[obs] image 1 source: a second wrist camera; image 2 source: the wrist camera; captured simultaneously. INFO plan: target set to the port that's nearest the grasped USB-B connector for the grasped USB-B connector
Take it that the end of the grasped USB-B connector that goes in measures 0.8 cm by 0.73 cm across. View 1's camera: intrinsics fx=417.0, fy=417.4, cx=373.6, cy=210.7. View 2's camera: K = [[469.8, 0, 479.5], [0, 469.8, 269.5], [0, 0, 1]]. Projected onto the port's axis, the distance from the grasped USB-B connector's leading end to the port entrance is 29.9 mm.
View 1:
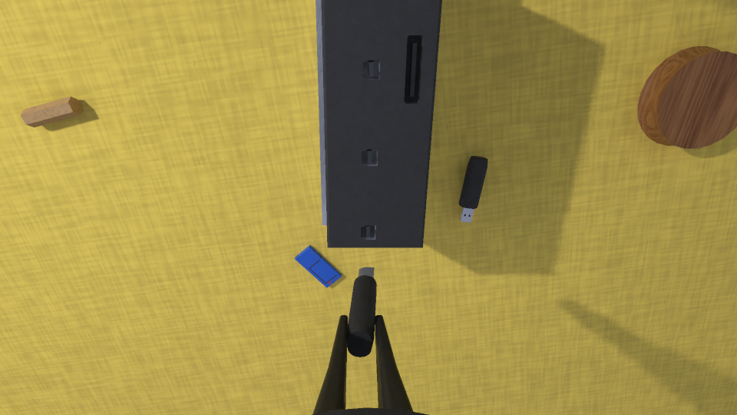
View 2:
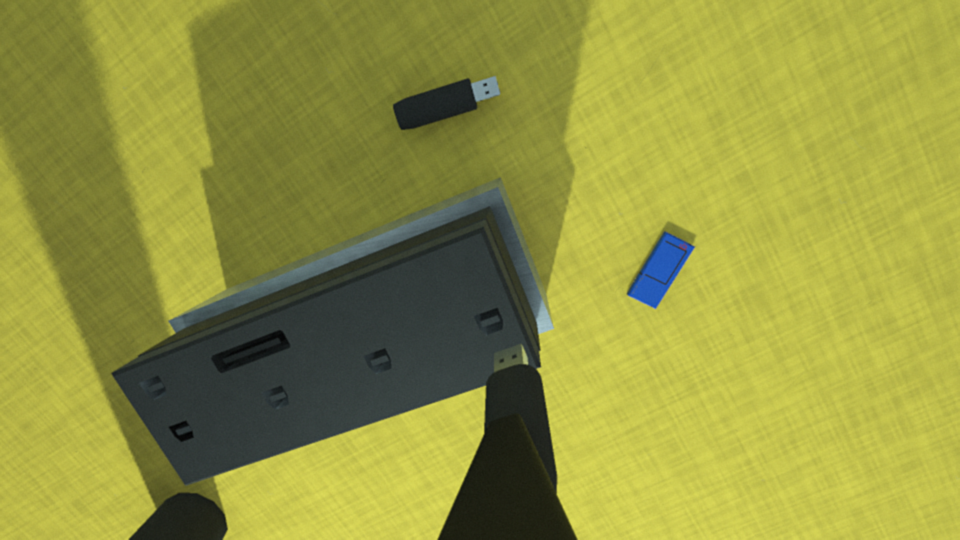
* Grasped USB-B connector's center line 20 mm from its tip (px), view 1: (364, 298)
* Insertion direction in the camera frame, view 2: [0.06, -0.28, 0.96]
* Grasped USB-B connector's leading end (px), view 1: (366, 273)
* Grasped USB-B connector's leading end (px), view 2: (512, 358)
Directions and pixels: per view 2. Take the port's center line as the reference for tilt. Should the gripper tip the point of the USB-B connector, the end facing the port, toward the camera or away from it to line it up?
Away from it
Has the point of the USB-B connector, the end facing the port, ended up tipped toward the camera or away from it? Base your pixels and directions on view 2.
Toward the camera
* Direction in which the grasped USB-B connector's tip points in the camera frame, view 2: [0.04, -0.34, 0.94]
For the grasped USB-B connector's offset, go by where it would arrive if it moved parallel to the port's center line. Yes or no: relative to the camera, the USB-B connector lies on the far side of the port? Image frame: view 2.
No
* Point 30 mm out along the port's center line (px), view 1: (369, 260)
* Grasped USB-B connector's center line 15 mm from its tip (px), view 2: (514, 390)
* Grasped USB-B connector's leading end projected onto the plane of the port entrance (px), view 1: (365, 244)
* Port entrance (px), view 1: (368, 232)
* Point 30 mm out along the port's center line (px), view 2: (485, 363)
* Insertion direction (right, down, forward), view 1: [-0.04, -0.40, 0.92]
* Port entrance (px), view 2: (489, 322)
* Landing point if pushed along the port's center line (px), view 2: (512, 318)
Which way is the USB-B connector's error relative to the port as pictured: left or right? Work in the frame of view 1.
Left
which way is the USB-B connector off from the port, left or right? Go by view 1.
left
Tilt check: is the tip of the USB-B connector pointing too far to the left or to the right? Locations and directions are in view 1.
right
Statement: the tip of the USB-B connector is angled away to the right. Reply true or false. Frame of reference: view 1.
true
